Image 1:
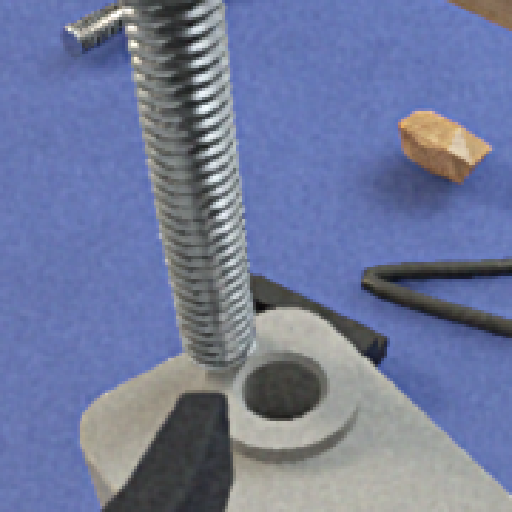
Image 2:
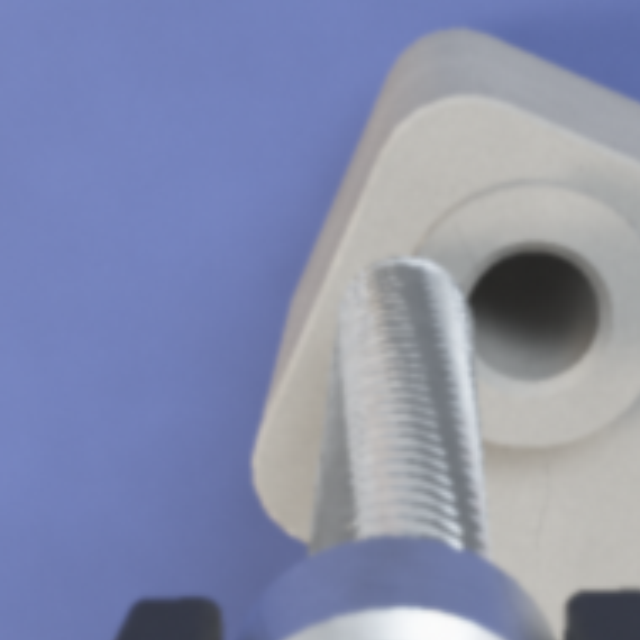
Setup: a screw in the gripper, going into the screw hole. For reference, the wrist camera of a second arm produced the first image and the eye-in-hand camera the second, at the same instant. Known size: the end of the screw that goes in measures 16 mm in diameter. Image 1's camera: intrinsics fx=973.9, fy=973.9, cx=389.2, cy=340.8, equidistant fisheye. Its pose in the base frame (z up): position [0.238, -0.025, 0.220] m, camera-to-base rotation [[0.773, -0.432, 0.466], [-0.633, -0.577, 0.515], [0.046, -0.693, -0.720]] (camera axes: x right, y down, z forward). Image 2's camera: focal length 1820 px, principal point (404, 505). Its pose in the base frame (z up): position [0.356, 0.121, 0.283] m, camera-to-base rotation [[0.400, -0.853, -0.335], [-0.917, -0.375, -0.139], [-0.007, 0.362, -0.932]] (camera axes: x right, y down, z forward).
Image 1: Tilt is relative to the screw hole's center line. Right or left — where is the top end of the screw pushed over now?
It is pushed over to the left.

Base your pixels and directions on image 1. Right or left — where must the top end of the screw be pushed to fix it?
It must be pushed to the right.

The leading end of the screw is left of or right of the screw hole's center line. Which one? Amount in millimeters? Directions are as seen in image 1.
Left, 11.7 mm

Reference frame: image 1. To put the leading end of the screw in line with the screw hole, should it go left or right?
Right

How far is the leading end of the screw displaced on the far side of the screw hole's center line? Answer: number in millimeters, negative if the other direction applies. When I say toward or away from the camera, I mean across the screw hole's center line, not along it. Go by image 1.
+10.0

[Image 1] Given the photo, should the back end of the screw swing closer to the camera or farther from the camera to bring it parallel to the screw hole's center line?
Farther
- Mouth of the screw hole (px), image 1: (281, 385)
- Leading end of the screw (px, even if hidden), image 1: (219, 344)
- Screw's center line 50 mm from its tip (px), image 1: (191, 149)
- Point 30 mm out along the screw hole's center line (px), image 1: (275, 275)
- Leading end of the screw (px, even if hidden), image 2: (404, 318)
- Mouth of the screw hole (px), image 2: (532, 320)
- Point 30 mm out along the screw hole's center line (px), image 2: (549, 397)
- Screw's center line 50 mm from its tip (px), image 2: (400, 486)
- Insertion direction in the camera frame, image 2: [0.01, -0.36, 0.93]
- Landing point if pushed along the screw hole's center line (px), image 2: (404, 311)
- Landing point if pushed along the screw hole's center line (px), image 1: (221, 354)
